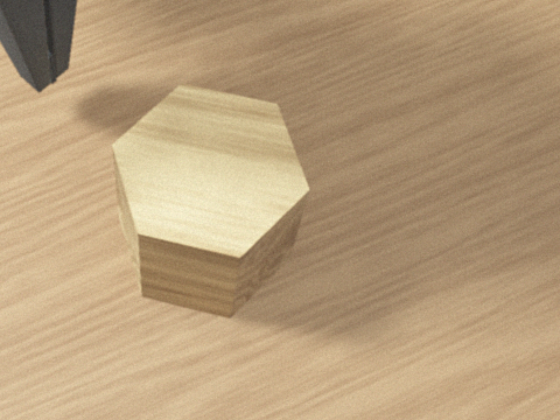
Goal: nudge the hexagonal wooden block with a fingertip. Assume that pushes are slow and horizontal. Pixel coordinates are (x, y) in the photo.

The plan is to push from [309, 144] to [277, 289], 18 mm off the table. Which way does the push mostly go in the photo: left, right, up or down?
down

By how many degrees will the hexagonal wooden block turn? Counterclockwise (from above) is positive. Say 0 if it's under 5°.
-26
